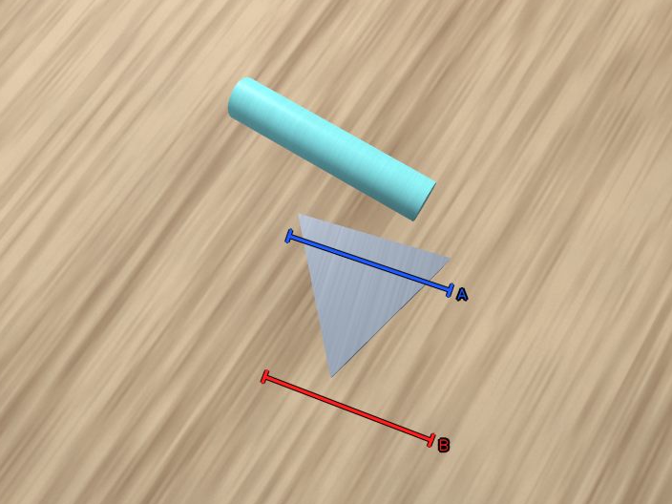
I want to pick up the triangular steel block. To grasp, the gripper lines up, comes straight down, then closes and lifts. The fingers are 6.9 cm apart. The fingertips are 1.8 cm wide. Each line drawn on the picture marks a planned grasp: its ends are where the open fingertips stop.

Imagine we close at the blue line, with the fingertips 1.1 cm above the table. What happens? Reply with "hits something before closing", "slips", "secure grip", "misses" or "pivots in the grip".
secure grip
